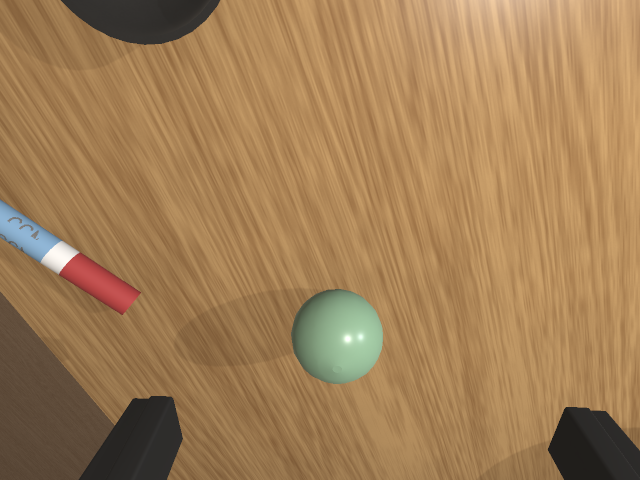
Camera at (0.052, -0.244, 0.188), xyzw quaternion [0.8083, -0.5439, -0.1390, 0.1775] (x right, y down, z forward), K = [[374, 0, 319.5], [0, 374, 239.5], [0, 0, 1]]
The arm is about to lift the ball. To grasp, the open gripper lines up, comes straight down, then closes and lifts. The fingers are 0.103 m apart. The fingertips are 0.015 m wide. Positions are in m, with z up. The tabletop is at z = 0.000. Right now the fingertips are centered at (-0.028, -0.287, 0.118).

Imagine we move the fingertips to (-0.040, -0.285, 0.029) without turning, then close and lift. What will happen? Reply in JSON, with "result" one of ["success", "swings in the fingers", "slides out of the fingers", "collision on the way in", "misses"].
{"result": "misses"}
